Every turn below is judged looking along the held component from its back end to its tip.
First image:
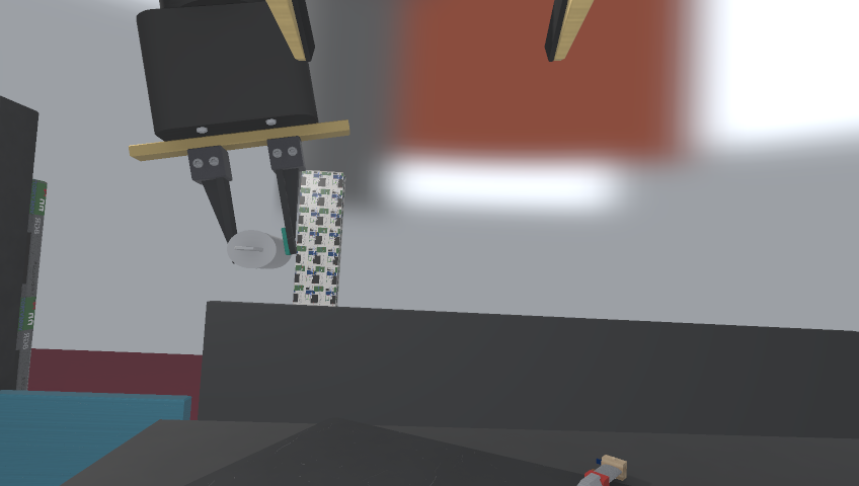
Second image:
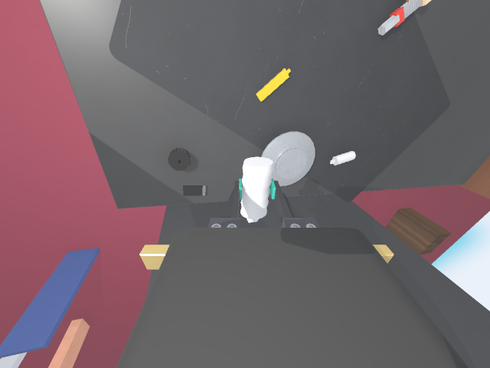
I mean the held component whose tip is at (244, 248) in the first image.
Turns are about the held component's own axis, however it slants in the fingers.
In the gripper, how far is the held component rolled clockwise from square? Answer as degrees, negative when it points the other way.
-13.0

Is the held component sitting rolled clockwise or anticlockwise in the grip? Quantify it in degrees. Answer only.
Anticlockwise, 13.0 degrees
